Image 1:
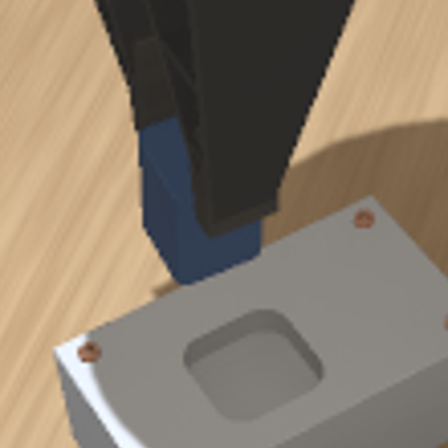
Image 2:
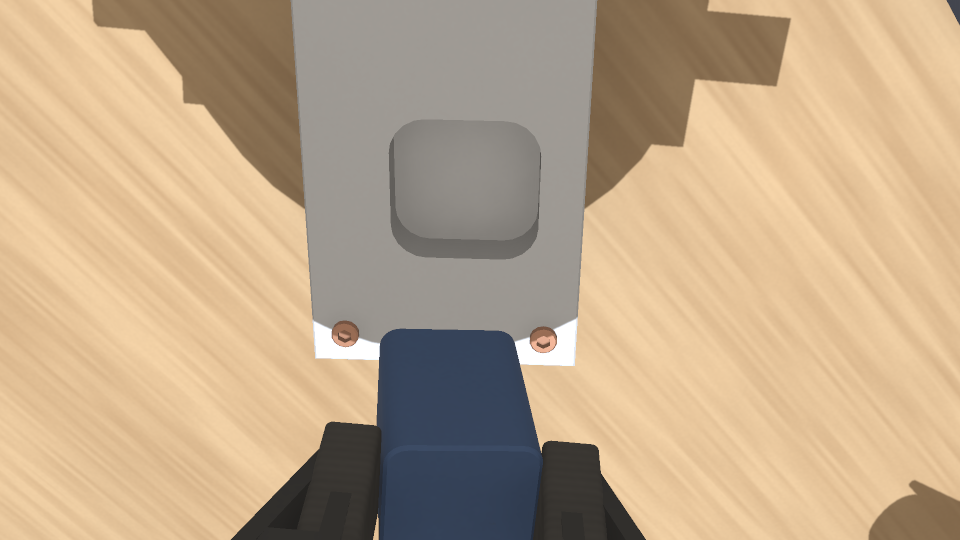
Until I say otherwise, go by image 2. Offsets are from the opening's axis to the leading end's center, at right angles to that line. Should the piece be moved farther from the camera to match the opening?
No
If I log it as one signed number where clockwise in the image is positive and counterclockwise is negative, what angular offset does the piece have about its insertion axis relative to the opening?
4°
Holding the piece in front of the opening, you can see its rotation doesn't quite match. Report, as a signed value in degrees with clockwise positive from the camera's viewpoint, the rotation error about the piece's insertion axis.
+4 degrees
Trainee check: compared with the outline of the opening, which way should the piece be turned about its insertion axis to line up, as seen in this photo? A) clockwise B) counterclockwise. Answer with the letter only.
B
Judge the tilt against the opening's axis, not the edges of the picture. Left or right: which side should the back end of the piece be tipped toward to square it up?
Left
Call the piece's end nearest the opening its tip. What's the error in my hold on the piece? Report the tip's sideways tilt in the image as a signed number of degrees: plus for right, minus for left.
-8°
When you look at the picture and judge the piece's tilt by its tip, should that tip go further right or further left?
The tip should go further right.
